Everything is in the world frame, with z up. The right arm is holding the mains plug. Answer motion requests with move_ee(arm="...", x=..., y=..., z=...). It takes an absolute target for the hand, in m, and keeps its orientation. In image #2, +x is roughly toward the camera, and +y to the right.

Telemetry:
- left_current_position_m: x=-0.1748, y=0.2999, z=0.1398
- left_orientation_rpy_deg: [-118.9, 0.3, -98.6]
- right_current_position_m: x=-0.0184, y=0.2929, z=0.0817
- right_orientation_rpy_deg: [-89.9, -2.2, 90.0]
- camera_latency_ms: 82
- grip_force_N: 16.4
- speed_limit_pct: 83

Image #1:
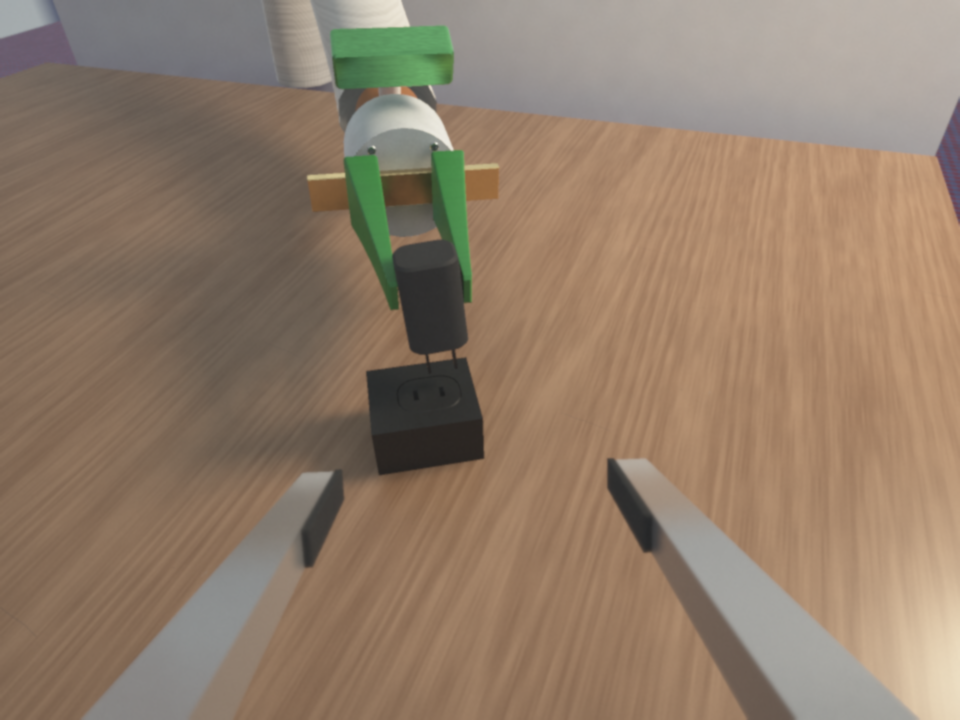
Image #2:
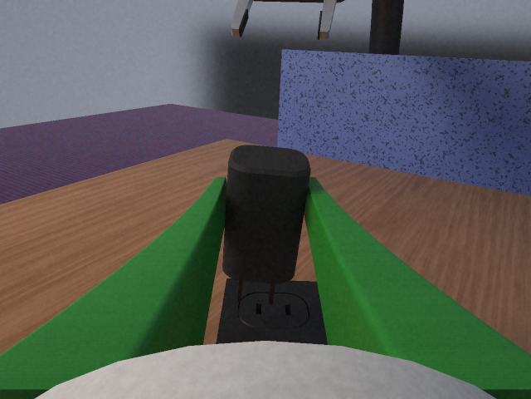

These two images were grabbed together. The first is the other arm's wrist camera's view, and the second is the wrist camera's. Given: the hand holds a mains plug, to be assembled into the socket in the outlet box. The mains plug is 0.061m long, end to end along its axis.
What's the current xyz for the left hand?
x=-0.1748, y=0.2999, z=0.1398
